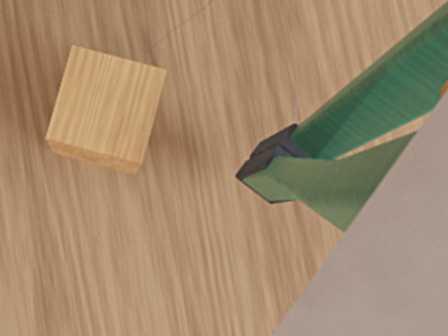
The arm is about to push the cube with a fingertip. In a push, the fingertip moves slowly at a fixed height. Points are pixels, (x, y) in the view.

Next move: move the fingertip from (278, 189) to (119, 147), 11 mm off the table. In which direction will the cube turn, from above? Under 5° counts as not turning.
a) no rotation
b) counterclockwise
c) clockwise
c
